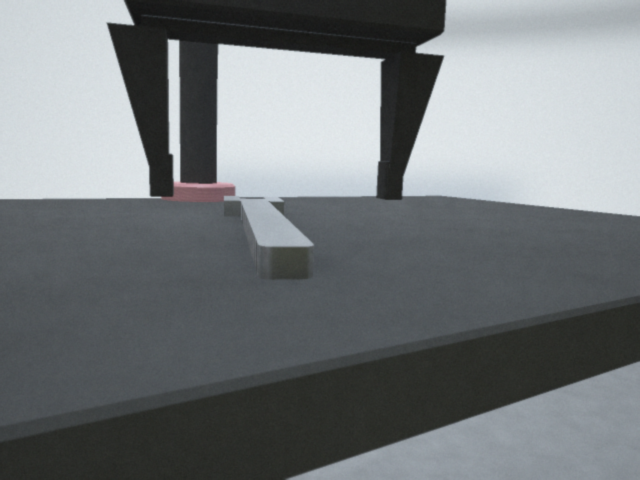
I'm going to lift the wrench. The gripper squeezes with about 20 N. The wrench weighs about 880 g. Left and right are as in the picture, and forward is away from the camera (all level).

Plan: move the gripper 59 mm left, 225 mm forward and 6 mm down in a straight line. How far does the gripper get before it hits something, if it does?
All the way
